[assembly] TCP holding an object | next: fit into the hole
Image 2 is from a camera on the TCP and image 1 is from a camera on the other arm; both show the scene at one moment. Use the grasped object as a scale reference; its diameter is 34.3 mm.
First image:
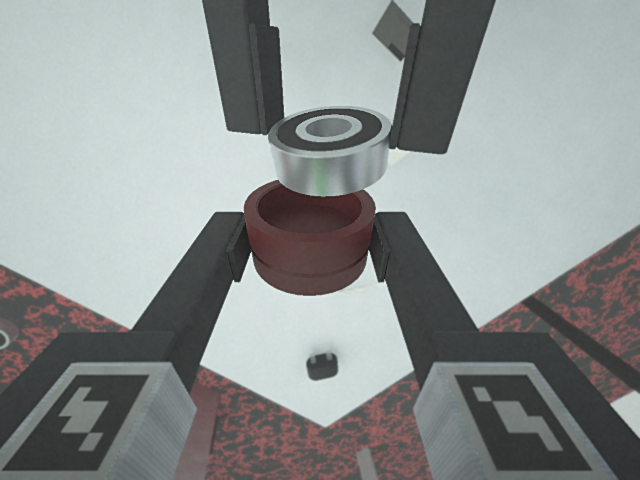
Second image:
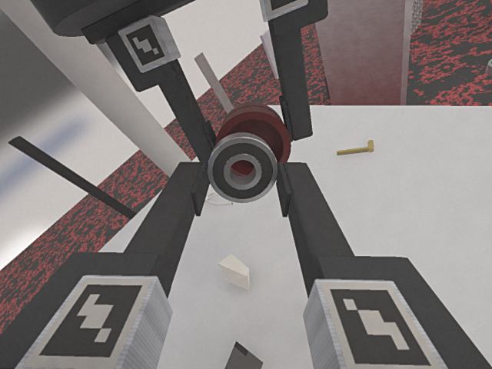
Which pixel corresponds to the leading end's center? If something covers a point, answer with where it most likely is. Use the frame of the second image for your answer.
(242, 165)

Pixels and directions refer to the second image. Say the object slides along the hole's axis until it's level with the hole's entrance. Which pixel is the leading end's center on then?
(242, 154)

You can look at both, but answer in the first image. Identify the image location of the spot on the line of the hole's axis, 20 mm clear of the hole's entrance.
(309, 141)

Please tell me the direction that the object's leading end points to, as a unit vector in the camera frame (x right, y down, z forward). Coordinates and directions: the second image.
[-0.04, -0.42, 0.91]

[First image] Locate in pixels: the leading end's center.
(330, 163)

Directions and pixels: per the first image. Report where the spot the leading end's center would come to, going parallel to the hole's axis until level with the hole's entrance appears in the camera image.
(328, 201)

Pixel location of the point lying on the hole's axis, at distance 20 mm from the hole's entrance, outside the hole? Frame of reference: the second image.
(253, 167)

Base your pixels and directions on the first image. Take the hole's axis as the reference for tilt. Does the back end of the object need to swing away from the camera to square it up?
Yes

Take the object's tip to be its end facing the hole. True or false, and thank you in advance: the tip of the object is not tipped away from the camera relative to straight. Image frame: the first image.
False

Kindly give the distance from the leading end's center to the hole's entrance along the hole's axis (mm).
13.3 mm

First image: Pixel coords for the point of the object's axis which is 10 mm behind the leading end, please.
(328, 131)

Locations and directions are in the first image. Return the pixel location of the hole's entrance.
(310, 201)

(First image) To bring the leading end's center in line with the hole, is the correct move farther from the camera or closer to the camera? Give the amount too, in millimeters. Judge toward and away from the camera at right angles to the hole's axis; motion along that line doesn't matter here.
closer, 0.5 mm

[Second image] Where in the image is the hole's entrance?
(252, 150)

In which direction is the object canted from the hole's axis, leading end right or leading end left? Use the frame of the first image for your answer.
right
